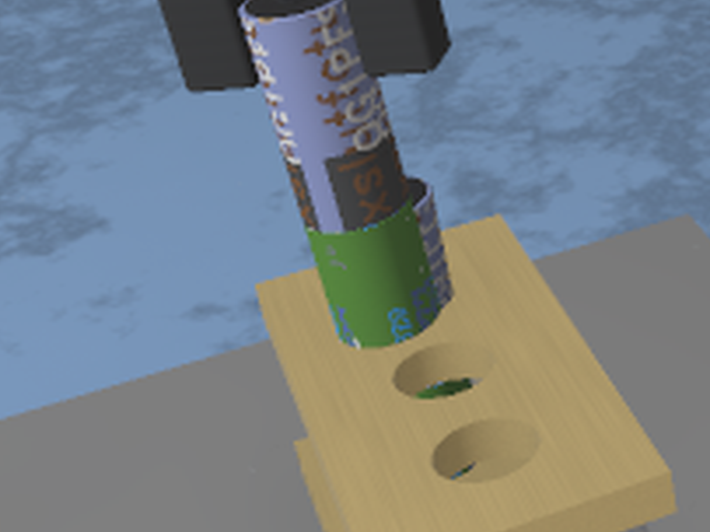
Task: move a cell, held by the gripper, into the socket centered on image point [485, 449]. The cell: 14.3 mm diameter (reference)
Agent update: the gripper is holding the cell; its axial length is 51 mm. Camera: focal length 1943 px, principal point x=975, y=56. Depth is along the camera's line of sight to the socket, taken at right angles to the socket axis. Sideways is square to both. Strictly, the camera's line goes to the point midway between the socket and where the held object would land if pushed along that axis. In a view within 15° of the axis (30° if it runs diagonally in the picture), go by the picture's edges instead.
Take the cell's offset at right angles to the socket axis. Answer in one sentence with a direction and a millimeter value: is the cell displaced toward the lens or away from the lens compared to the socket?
It is displaced 12 mm away from the lens.

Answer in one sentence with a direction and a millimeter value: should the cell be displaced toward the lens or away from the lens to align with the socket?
It should be displaced 12 mm toward the lens.

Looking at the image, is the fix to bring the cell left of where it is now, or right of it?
The fix is to bring it right.

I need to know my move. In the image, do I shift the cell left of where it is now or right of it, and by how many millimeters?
Right of it, 9 mm

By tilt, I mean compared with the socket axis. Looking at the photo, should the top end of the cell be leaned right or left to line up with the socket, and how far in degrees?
Right, 3°

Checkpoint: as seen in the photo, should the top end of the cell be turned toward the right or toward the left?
right

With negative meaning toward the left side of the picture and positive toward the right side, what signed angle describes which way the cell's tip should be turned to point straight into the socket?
-3°
